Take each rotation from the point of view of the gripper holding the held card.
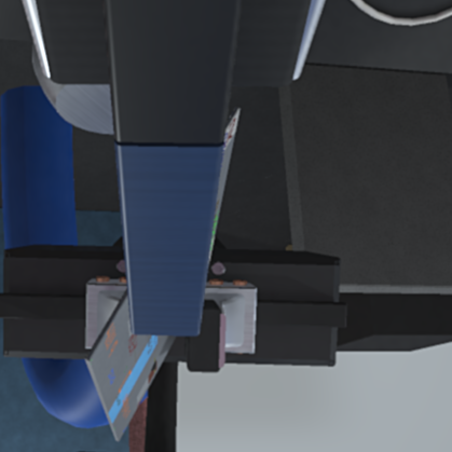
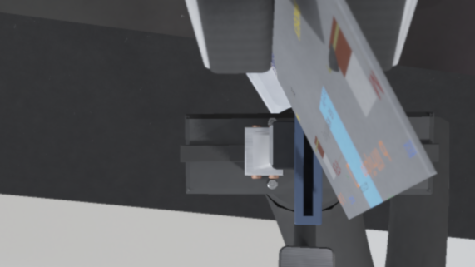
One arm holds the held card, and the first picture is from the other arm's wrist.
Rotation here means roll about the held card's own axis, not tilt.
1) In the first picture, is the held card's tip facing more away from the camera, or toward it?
toward
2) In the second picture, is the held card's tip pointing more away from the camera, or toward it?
away
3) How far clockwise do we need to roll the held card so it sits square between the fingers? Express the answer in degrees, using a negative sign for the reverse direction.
26.7
